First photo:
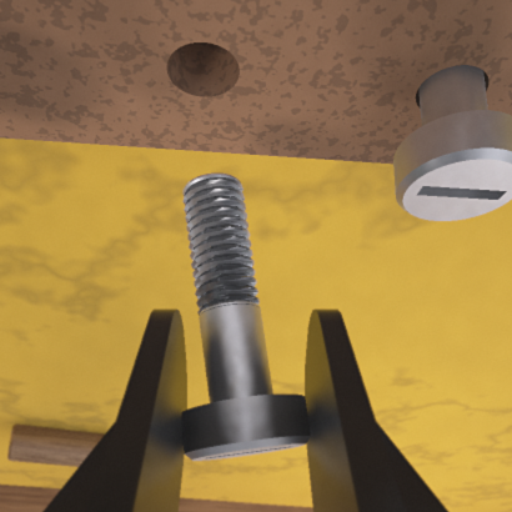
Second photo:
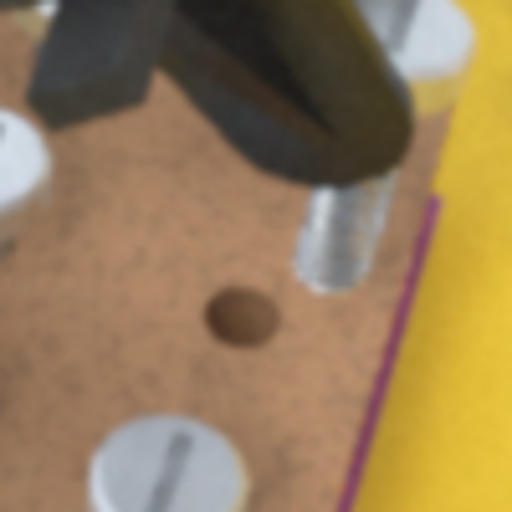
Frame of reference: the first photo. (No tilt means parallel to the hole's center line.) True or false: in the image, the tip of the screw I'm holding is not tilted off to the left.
False

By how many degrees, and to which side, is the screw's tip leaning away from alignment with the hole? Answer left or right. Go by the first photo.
8 degrees, left

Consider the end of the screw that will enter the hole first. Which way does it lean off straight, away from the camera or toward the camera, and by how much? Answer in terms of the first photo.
Toward the camera, 2°

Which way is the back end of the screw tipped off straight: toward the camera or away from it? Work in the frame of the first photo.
The back end is tipped away from the camera.

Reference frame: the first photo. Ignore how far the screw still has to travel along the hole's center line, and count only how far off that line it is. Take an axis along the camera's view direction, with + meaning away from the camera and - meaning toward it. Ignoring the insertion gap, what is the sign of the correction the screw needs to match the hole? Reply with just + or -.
-

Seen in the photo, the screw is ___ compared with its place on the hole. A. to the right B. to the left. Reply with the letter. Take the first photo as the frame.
A

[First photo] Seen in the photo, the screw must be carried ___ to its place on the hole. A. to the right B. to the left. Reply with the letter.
B

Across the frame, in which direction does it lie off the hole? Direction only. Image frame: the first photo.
right
